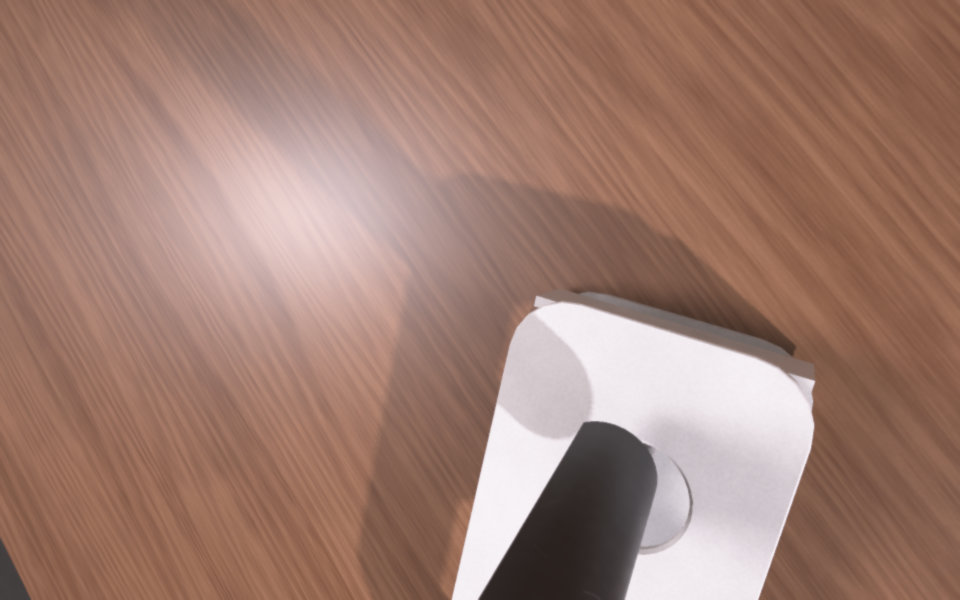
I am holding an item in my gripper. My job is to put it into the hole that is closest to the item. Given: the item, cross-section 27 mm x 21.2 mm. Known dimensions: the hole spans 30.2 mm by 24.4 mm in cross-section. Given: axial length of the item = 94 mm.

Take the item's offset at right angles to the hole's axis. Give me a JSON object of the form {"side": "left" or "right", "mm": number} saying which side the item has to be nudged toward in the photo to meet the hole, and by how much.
{"side": "right", "mm": 4.3}

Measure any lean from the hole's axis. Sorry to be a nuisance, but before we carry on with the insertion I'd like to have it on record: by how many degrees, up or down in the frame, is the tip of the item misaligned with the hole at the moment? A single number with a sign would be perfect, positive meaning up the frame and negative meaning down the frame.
+7°

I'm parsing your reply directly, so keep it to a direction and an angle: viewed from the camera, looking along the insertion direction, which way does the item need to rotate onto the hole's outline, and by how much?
counterclockwise 2°

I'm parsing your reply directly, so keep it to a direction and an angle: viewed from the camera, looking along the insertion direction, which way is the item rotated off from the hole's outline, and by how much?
clockwise 2°

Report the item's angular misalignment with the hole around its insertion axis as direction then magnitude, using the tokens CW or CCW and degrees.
CW 2

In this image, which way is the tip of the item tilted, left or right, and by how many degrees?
Left, 4 degrees

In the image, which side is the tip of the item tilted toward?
Left

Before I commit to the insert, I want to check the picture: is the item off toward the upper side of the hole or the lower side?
It's off toward the upper side in the picture.

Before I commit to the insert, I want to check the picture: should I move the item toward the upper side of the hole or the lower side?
Move it toward the lower side in the picture.
